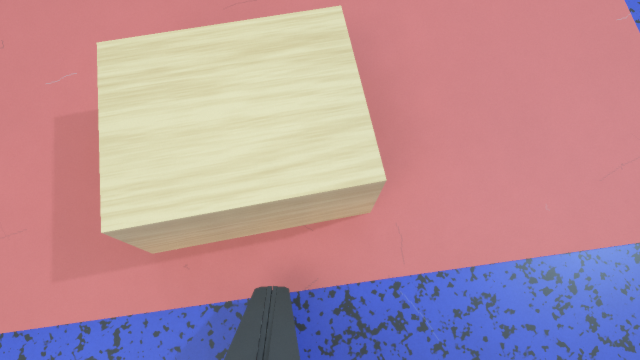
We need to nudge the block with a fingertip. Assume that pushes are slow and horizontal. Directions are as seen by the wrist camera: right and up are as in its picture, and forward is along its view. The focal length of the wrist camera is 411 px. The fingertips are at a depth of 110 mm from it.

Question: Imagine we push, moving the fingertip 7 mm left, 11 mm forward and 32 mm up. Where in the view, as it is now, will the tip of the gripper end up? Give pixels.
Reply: [251, 173]

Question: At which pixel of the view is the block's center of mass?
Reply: [243, 133]

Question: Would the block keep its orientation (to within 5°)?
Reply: Yes.

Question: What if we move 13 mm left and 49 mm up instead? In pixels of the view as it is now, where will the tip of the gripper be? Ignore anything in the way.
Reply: [224, 110]
